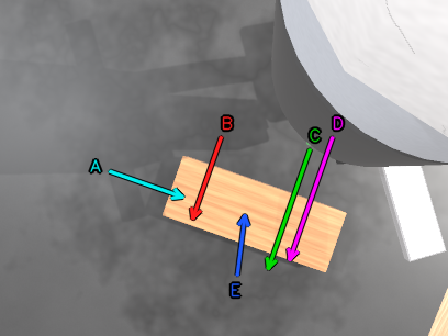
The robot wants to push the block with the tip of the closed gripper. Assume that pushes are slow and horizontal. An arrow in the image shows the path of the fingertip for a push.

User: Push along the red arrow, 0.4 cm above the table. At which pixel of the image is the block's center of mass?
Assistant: [254, 212]

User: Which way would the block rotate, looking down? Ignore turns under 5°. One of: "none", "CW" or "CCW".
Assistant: CCW
